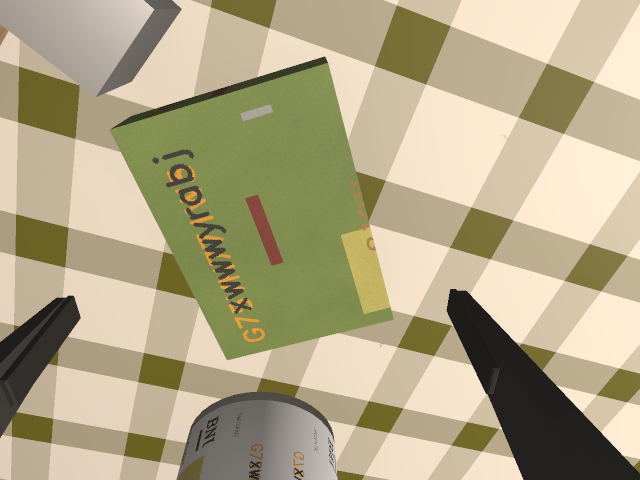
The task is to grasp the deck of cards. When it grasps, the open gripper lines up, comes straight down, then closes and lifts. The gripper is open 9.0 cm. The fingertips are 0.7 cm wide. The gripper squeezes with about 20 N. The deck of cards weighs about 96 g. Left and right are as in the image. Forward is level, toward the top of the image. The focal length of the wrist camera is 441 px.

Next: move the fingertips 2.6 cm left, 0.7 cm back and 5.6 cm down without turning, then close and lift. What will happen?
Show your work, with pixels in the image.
Open fingertips: [78, 231] and [329, 228]
Their height above the table: 0.7 cm
Way in: a finger hits the deck of cards at [335, 234].
Answer: A finger hits the deck of cards on the way in.
